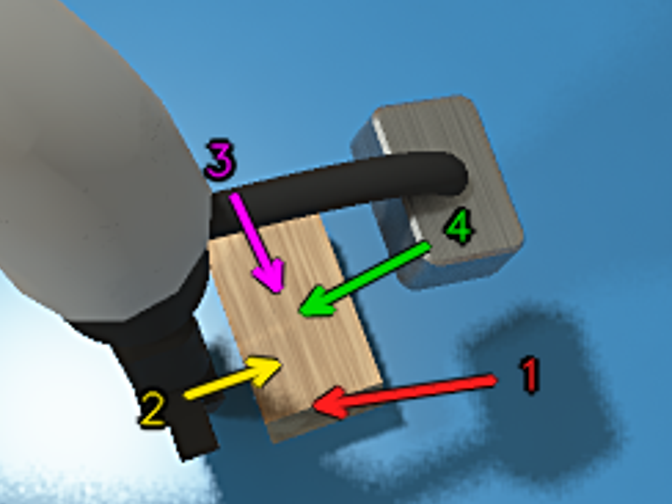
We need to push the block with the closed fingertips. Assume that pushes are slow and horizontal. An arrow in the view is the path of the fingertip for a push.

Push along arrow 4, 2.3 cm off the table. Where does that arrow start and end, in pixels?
From (425, 246) to (305, 310)

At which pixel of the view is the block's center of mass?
(293, 323)

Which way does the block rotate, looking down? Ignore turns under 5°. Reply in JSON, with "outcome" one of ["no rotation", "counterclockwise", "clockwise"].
{"outcome": "no rotation"}
